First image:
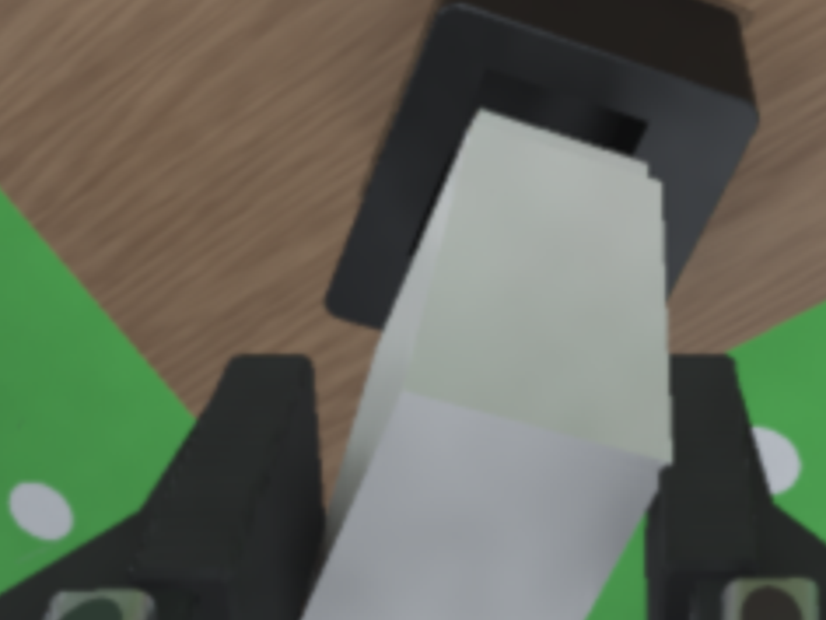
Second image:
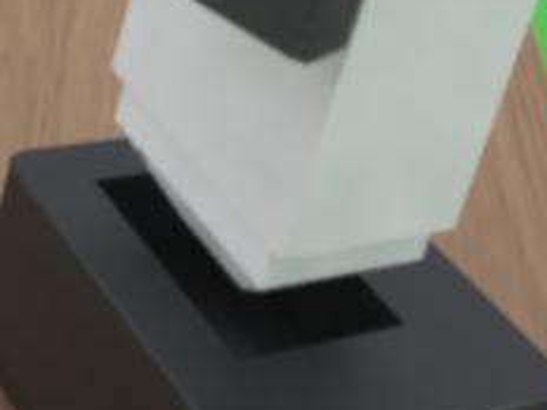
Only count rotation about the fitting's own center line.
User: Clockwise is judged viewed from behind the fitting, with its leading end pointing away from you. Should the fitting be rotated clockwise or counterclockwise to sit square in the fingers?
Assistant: counterclockwise

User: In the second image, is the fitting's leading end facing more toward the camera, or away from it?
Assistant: away

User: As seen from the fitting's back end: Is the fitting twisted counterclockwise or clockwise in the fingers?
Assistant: clockwise
